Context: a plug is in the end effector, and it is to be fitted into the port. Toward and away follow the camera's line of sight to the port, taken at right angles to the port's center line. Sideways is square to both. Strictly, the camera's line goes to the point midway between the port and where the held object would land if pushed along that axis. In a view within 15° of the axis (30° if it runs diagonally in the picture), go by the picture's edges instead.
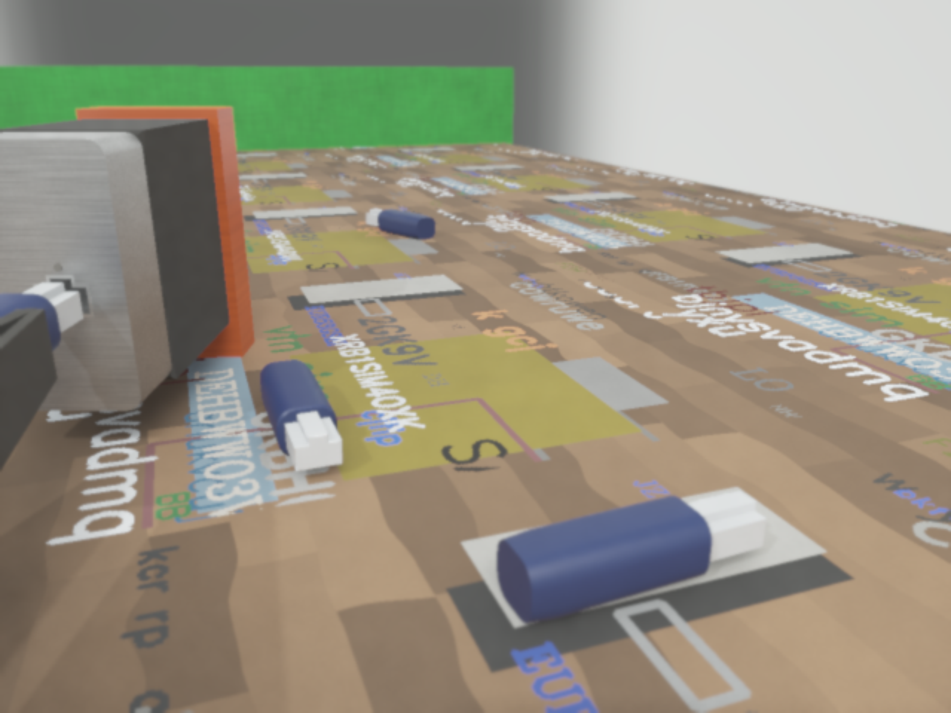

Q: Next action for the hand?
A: It's lined up and straight, so guide it straight in.

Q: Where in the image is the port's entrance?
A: (64, 300)

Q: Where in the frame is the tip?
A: (57, 304)

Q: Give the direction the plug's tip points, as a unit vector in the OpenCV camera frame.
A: [-0.01, -0.33, 0.94]

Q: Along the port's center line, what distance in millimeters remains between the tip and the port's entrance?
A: 3 mm

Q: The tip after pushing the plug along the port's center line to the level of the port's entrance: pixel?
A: (64, 301)
